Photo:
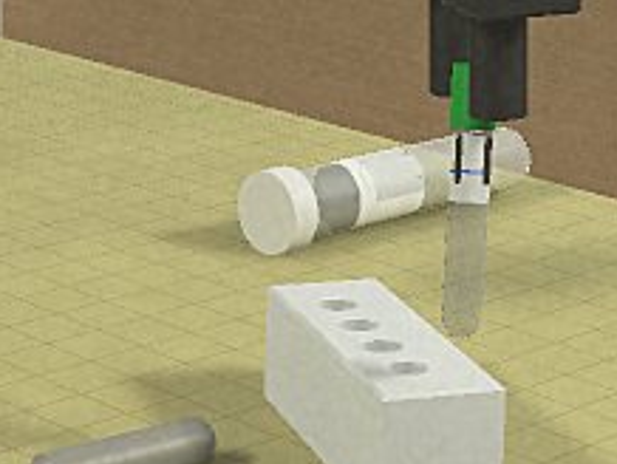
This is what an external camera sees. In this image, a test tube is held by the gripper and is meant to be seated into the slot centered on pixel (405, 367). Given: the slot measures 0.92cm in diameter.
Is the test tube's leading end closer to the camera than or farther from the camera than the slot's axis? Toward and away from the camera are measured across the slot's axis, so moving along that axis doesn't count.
closer
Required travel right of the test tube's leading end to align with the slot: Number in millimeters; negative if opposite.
-11
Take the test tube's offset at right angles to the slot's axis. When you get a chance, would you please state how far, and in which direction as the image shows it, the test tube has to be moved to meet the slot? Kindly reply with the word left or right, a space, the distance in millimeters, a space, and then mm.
left 11 mm
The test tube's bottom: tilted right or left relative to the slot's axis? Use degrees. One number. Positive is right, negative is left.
-1
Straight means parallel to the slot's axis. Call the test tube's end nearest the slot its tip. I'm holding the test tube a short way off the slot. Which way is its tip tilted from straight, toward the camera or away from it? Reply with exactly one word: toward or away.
toward
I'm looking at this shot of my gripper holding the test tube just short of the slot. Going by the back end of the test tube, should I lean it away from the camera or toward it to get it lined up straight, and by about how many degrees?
Toward the camera, 15°
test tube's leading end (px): x=460, y=337
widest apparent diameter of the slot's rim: 43 px
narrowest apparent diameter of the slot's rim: 15 px
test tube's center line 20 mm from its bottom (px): x=465, y=240
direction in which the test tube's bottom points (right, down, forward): [-0.07, 0.99, -0.14]
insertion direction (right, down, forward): [-0.03, 0.99, 0.12]
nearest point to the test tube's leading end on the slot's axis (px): x=406, y=320
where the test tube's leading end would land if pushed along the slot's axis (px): x=458, y=384
